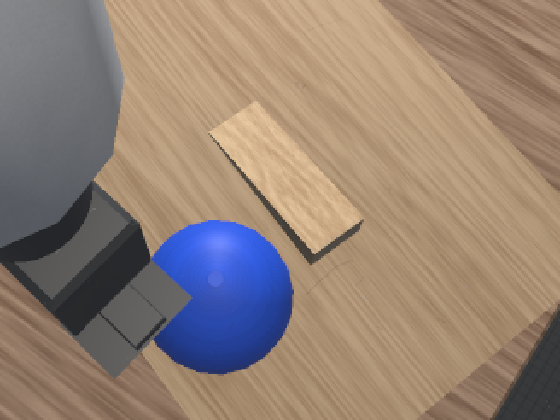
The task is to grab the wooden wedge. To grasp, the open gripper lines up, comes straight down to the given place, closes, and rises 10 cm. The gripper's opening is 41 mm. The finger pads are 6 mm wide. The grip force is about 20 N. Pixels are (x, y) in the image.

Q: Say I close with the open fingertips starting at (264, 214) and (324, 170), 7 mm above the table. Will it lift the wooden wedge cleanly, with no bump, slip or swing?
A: Yes
